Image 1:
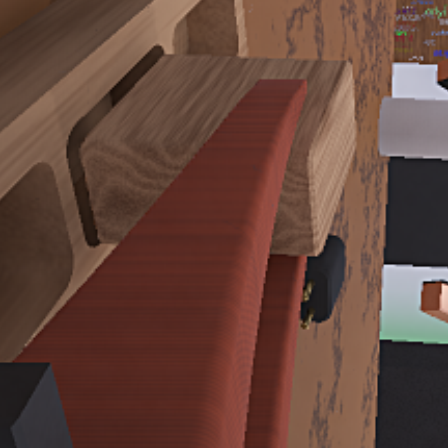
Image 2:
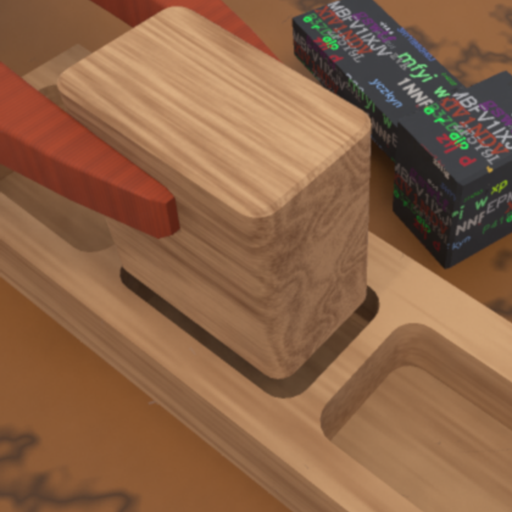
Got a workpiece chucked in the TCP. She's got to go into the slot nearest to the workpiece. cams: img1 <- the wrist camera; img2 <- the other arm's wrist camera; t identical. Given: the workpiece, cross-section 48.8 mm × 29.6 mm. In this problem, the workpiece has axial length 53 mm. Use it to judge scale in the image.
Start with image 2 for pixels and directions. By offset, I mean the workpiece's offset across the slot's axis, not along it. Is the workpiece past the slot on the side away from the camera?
Yes
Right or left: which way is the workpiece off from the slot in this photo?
It's off to the left.
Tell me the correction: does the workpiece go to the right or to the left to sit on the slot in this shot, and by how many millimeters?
To the right, 0.9 millimeters
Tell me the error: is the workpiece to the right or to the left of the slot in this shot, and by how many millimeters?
To the left, 0.9 millimeters
